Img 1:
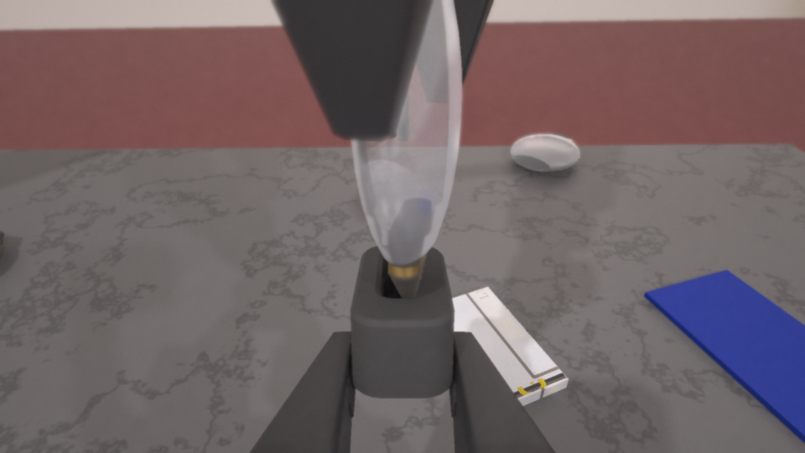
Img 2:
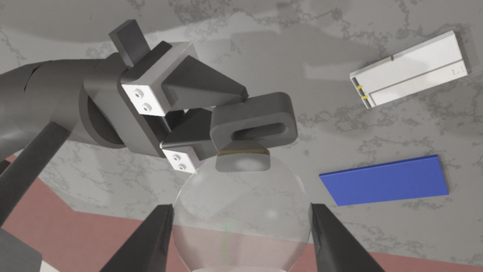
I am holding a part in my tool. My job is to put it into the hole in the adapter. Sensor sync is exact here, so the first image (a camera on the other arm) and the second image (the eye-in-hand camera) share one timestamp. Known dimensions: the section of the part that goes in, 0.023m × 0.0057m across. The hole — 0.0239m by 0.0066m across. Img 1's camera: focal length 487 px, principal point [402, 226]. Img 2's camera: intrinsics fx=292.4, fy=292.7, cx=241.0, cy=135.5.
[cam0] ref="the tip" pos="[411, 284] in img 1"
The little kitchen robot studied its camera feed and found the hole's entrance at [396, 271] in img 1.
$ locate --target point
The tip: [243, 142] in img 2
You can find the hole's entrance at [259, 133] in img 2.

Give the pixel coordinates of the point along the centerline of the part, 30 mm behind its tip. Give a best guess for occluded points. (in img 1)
[411, 135]
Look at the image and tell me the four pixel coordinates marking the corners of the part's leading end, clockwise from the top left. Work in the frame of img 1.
[408, 271], [422, 272], [414, 299], [399, 298]
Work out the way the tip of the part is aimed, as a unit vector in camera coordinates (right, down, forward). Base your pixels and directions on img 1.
[0.01, 0.93, 0.36]
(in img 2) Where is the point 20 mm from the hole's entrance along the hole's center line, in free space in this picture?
[262, 167]
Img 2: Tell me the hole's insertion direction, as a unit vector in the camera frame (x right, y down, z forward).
[-0.01, -0.68, 0.74]
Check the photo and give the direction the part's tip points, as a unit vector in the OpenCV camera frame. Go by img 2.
[0.03, -0.68, 0.73]
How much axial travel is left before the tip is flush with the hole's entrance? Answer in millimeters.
0.6 mm
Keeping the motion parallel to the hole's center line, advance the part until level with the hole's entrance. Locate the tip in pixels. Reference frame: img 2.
[243, 141]
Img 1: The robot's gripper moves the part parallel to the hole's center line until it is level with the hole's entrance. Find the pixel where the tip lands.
[411, 287]
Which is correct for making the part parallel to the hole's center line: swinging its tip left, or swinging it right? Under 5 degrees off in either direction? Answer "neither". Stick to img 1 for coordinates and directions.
neither
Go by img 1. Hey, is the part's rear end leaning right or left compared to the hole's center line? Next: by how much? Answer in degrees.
0 degrees
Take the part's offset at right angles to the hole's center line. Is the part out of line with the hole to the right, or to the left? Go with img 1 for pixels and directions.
right
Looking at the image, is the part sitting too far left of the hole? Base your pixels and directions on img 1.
No
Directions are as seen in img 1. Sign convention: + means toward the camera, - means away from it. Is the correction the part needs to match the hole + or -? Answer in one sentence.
The correction is -.
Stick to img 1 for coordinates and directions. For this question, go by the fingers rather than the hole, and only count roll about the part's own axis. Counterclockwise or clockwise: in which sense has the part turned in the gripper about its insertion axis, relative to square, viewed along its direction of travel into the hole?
Counterclockwise
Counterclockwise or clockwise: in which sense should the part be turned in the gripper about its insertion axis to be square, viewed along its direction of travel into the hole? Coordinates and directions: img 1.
Clockwise
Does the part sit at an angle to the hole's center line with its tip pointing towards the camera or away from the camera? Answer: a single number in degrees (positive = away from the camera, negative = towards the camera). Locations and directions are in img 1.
2
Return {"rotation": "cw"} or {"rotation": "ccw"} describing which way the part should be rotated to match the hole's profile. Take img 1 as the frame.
{"rotation": "ccw"}
